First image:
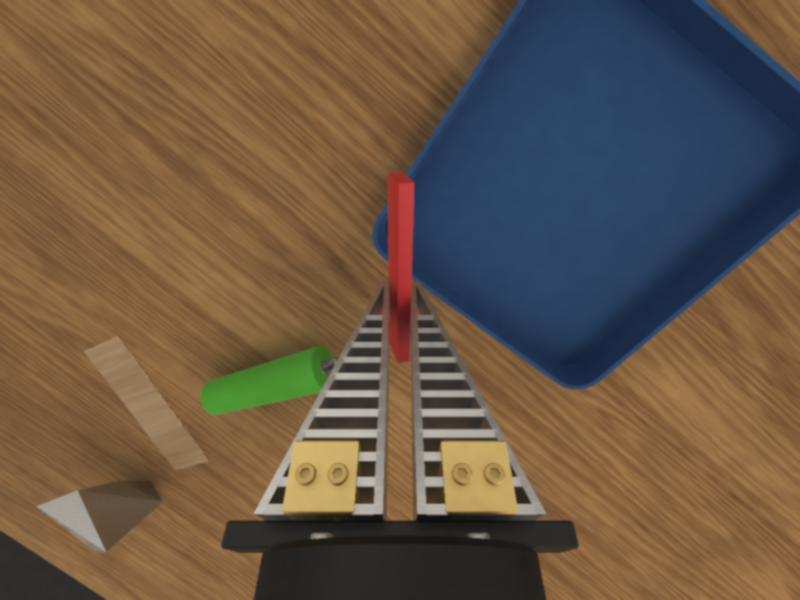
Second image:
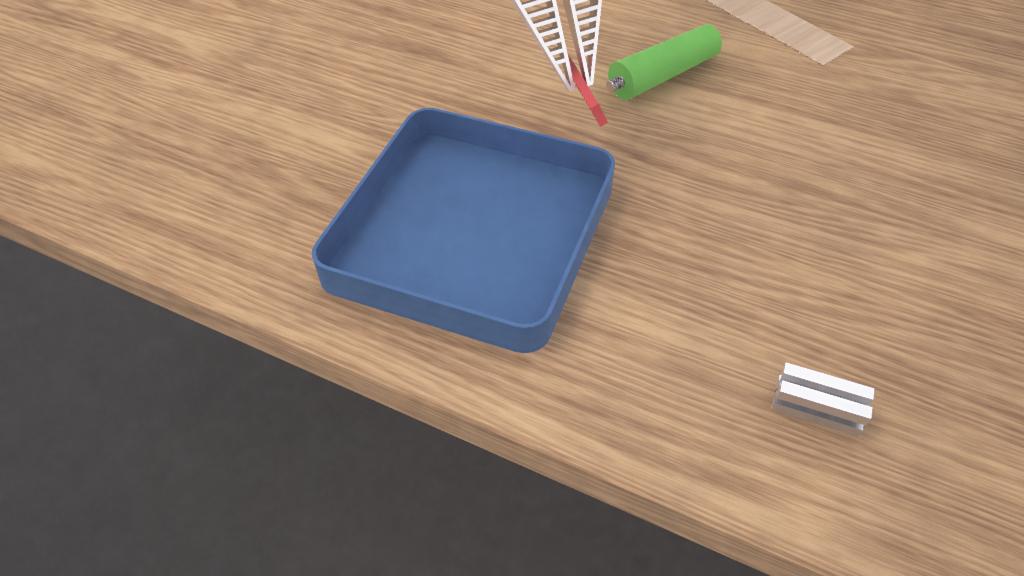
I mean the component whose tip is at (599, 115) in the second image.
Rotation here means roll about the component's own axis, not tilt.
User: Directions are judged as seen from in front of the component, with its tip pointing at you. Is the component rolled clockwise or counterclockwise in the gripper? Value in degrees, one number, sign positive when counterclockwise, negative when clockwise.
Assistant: 16
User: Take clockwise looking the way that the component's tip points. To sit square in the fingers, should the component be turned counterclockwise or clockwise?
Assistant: Counterclockwise
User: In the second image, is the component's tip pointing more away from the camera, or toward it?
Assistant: Toward
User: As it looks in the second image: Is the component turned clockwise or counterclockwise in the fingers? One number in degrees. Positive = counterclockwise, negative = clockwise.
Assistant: 16
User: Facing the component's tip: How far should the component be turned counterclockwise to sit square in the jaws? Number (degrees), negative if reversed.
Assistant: -16
